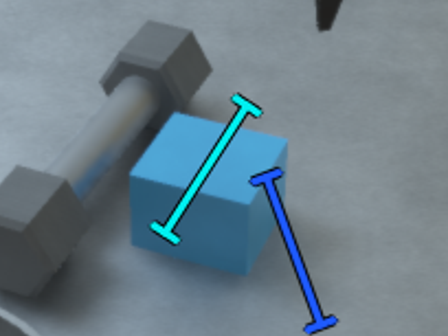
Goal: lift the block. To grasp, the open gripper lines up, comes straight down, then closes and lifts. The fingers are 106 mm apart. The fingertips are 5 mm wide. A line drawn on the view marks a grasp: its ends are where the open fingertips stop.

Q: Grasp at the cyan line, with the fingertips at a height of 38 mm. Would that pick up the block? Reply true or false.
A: true
